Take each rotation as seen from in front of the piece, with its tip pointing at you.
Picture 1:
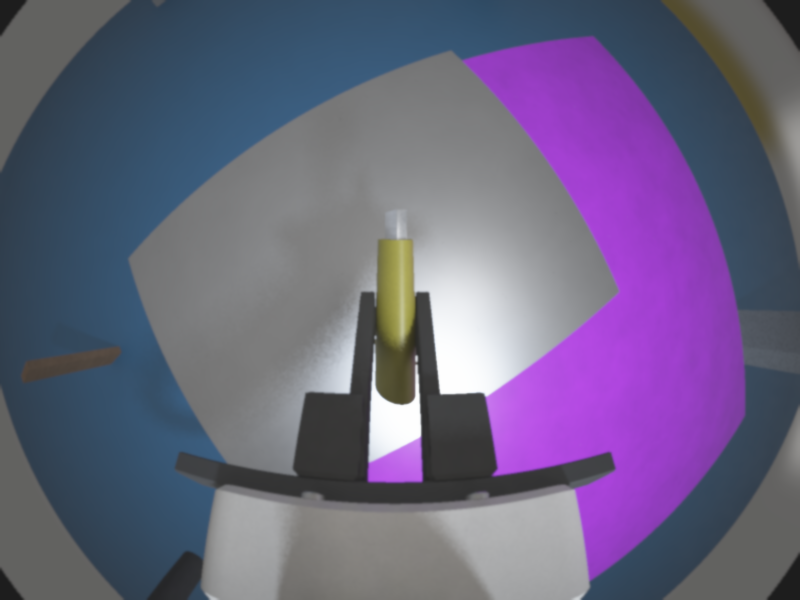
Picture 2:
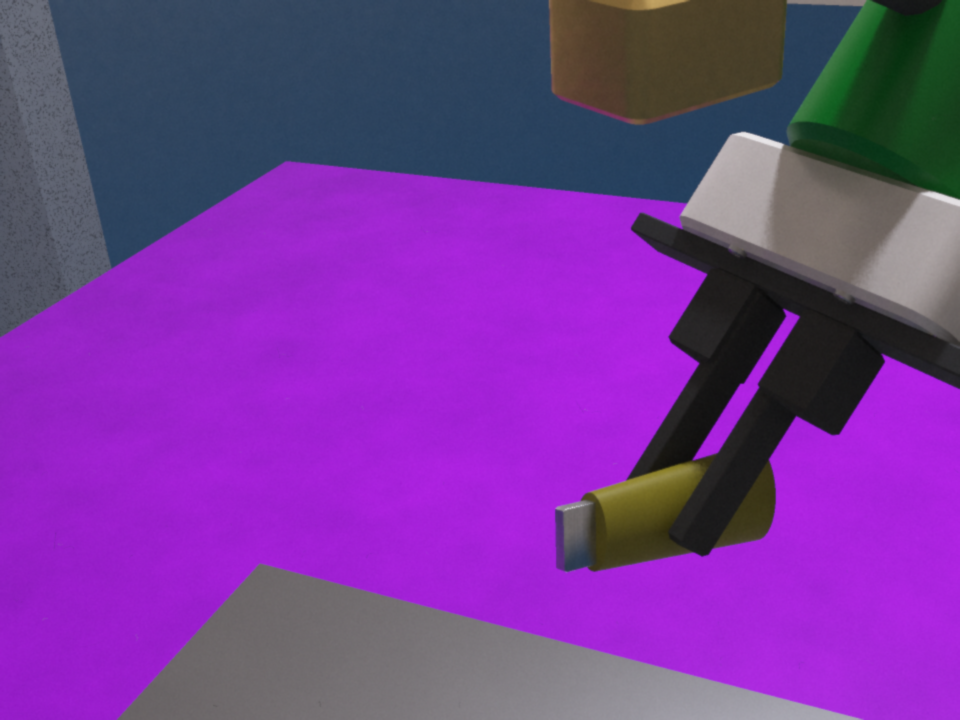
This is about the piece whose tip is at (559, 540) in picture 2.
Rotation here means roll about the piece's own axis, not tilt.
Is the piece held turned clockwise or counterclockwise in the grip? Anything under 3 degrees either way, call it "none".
counterclockwise
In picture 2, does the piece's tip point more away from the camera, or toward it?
toward
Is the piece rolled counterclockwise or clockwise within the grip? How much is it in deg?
counterclockwise, 16 degrees
